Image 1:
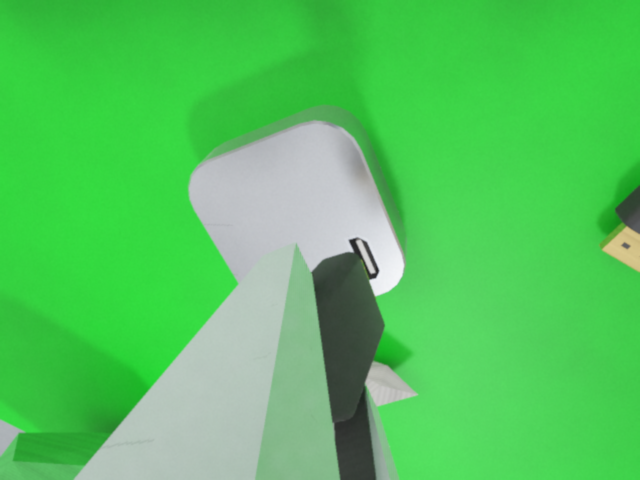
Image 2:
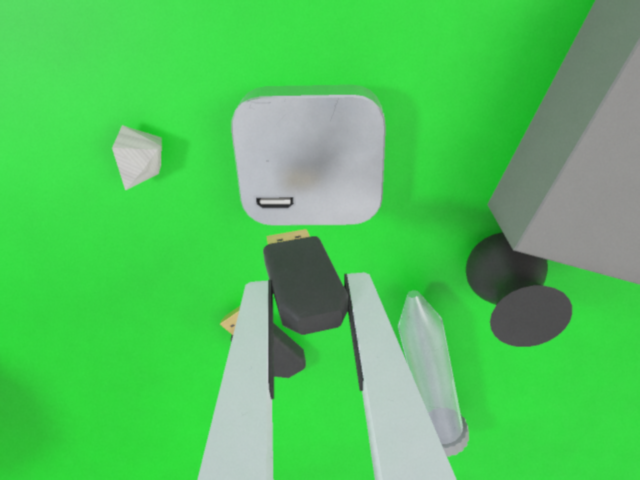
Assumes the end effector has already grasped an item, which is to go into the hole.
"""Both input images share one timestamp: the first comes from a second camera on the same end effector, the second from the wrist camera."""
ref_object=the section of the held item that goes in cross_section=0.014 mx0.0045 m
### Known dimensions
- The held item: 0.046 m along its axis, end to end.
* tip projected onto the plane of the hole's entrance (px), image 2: x=291, y=210
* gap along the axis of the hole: 20.6 mm
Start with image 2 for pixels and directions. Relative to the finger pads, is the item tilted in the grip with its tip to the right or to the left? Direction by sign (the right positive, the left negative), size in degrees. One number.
-10.5
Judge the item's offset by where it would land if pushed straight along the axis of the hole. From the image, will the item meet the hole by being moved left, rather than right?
Yes
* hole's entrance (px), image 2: x=275, y=202
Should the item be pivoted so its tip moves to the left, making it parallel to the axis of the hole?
no
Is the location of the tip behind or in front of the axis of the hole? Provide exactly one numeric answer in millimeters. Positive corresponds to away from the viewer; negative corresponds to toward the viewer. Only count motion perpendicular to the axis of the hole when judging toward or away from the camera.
1.5
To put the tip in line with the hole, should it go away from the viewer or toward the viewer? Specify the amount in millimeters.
toward, 1.5 mm
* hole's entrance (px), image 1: x=365, y=258
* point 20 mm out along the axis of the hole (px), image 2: x=268, y=229
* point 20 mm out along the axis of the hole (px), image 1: x=358, y=303
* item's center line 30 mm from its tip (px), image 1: x=326, y=339
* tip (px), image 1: x=360, y=281
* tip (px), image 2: x=287, y=237
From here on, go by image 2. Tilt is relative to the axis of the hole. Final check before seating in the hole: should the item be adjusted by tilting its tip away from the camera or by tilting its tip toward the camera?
It should be adjusted by tilting its tip 3.9° toward the camera.
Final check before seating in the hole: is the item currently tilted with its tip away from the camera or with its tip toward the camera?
It is tilted with its tip 3.9° away from the camera.
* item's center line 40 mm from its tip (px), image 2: x=314, y=308
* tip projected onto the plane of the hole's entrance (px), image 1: x=368, y=236
